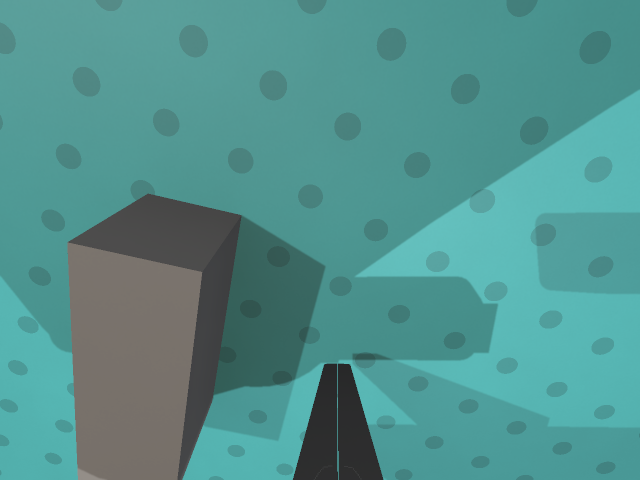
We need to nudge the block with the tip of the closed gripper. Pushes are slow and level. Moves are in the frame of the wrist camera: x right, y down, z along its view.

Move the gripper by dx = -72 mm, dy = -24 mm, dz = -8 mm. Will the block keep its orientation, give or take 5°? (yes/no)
no

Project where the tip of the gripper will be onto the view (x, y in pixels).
(128, 304)

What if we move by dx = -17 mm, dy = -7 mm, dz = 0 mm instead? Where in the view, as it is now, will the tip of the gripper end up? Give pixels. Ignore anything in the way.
(289, 349)

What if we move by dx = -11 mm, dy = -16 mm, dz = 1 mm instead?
(308, 323)
